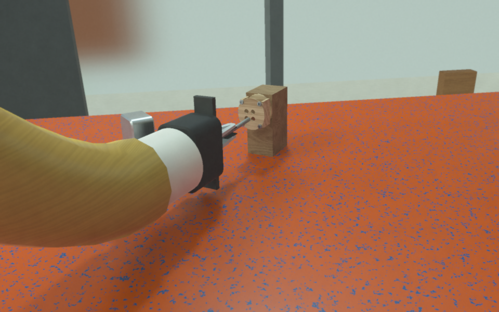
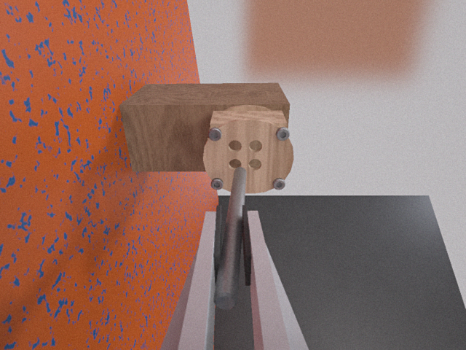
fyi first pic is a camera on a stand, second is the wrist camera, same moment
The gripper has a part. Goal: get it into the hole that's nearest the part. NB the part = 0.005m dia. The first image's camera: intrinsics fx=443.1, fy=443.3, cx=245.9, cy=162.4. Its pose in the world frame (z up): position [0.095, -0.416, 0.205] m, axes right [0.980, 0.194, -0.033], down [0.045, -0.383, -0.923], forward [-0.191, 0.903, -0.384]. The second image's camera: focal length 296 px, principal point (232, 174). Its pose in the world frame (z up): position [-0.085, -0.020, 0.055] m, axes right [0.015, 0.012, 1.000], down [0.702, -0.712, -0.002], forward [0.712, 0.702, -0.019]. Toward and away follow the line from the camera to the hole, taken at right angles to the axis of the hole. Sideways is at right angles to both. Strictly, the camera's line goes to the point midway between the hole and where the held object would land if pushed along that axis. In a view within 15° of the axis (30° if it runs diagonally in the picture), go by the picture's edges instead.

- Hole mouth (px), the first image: (253, 119)
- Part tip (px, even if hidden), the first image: (249, 119)
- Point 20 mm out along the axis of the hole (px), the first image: (245, 123)
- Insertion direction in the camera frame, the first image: [0.46, -0.35, 0.81]
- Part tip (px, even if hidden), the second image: (240, 172)
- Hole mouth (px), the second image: (235, 164)
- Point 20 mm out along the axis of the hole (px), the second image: (234, 189)
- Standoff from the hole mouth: 8.3 mm
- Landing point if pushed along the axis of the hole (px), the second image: (240, 162)
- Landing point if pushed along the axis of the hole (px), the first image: (252, 117)
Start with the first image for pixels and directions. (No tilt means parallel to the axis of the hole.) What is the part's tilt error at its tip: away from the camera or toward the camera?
The tip is off by 4° toward the camera.
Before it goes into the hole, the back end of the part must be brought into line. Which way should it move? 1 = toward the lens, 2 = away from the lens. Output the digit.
1
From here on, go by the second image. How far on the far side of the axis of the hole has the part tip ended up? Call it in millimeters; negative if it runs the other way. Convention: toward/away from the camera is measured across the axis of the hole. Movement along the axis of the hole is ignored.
-0.9
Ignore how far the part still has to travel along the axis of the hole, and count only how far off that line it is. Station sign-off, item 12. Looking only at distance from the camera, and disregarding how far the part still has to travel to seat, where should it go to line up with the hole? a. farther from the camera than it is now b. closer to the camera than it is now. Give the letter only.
a
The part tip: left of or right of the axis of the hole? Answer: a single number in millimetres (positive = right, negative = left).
2.1
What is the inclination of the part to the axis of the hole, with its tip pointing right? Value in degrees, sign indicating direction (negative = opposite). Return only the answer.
3
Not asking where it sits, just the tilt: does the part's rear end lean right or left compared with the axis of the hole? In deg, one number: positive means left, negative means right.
3
